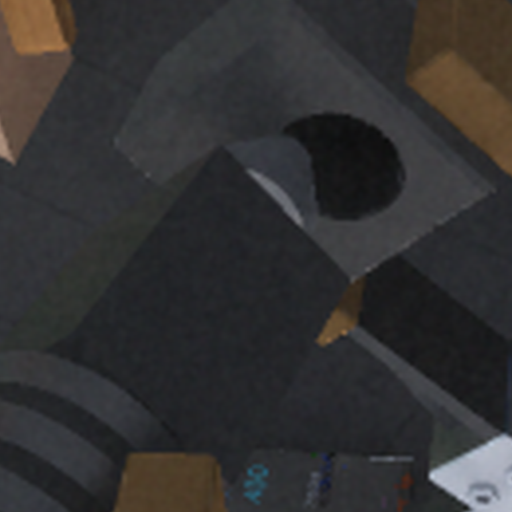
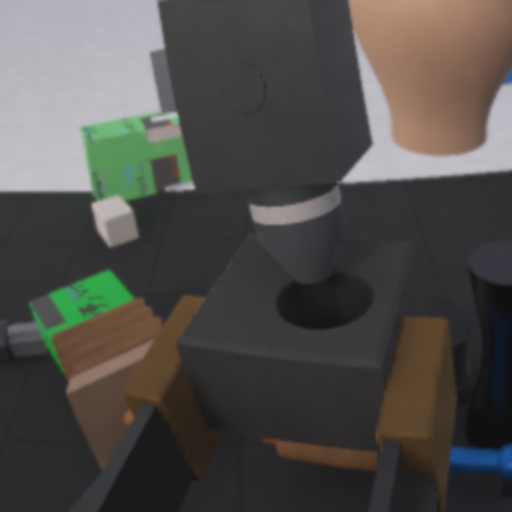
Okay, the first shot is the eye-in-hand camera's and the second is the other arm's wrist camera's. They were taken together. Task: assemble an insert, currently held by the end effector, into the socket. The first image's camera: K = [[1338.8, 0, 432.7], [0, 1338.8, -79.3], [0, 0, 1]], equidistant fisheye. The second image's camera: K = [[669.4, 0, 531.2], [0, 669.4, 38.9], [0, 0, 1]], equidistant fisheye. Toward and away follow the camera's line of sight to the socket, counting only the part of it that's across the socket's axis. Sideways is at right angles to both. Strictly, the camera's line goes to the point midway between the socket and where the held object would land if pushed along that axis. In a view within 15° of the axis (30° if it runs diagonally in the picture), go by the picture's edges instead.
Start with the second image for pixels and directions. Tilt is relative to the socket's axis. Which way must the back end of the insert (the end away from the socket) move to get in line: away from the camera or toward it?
Toward it
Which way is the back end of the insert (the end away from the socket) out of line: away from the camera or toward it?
Away from the camera
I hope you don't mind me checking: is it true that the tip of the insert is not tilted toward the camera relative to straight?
No
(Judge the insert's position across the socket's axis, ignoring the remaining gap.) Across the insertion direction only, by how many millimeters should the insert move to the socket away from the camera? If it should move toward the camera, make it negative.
-6 mm
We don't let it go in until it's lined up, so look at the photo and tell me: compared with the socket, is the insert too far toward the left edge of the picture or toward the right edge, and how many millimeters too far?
Toward the left edge, 1 mm
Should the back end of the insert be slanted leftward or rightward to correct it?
It should be slanted rightward.
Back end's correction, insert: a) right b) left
a
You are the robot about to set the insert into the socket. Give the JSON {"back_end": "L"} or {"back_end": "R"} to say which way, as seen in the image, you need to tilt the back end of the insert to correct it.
{"back_end": "R"}
